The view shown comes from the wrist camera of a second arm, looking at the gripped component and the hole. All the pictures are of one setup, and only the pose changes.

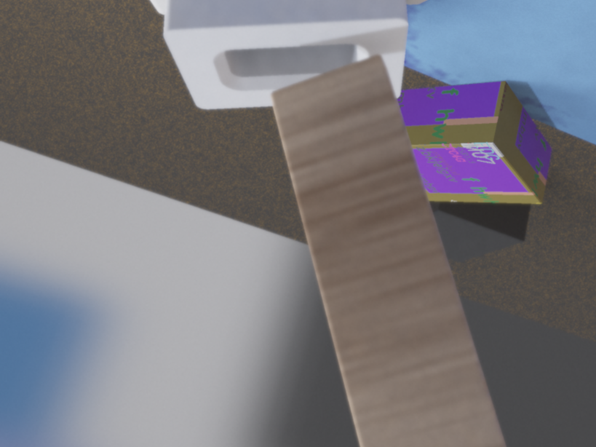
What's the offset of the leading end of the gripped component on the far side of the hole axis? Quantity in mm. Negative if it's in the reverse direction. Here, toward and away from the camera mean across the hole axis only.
-4.2
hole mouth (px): (292, 68)

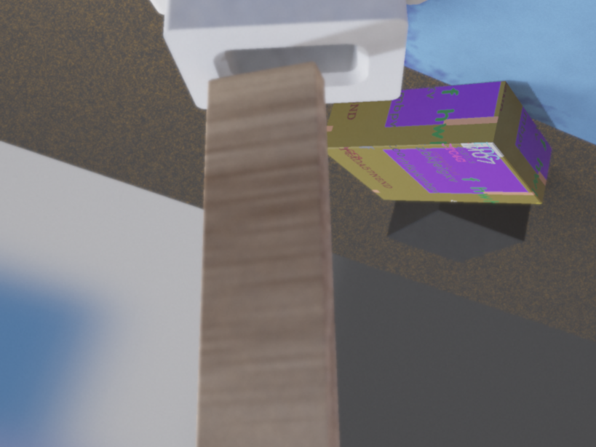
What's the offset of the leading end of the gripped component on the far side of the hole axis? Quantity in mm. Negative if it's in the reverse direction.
0.0
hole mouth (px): (292, 68)

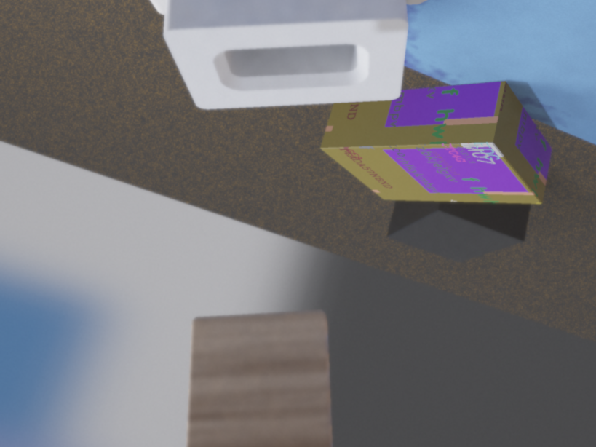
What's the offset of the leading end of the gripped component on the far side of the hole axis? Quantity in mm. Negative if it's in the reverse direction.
-1.0
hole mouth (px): (292, 68)
